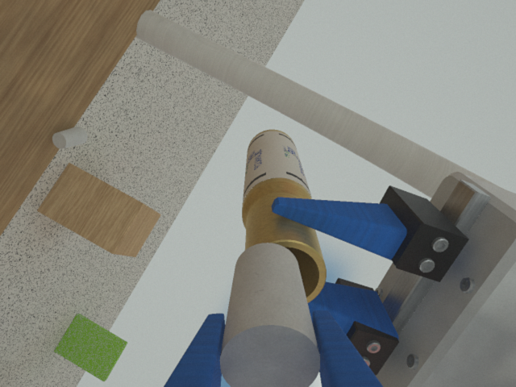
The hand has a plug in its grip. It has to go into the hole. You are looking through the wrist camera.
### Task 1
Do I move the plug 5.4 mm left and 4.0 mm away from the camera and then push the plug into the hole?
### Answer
Not yet. That move goes the wrong way. Shift the plug 5.4 mm right and 4.0 mm away from the camera. Then slide it straight in.
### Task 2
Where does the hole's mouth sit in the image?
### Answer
[285, 276]
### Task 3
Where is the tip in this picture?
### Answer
[266, 270]
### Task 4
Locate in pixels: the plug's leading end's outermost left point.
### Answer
[235, 272]
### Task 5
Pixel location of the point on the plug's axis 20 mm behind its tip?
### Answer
[268, 316]
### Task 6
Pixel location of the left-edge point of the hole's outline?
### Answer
[250, 279]
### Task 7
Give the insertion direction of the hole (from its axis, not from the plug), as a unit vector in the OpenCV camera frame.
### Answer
[0.00, -0.39, 0.92]
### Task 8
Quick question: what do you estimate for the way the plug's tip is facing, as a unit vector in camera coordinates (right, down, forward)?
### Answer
[0.00, -0.39, 0.92]
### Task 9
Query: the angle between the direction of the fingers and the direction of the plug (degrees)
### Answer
0
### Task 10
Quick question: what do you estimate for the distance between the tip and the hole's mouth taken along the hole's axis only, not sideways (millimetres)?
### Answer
1.9
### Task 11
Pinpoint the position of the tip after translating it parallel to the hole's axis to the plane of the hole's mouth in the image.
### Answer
[266, 267]
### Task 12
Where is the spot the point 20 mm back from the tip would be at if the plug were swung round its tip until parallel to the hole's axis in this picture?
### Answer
[268, 316]
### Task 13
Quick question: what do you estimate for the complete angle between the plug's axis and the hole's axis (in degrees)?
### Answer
0
